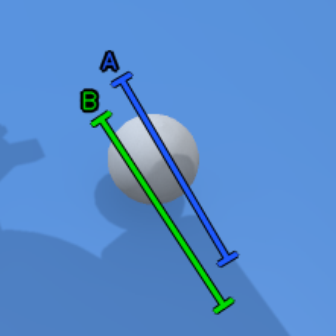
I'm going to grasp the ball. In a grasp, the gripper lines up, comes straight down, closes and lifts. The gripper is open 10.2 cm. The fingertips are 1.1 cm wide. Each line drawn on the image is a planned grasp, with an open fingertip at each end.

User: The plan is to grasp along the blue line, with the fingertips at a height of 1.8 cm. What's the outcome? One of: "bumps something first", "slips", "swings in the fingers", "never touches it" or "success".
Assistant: success
